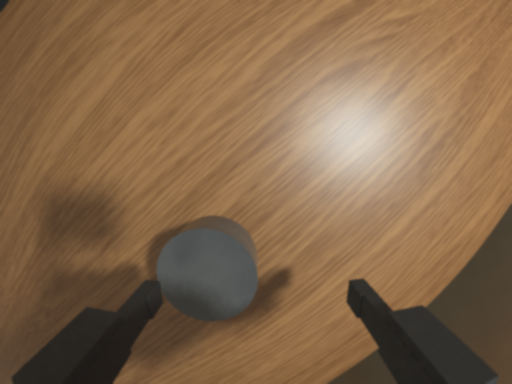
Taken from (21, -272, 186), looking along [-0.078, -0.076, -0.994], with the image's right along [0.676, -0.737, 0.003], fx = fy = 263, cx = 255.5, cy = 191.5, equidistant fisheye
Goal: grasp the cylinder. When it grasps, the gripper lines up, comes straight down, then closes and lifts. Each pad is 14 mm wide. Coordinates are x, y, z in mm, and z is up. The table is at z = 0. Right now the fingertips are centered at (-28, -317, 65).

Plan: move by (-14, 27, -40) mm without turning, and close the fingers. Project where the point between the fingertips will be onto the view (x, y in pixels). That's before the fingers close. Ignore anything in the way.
(209, 254)

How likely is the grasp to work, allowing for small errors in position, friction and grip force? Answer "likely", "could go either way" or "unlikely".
likely

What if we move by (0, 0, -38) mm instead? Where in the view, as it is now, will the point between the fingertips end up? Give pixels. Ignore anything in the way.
(254, 267)

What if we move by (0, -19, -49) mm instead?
(274, 277)

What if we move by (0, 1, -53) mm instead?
(253, 258)

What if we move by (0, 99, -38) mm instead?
(140, 164)

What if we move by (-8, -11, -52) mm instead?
(258, 277)

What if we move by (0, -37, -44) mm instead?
(293, 295)
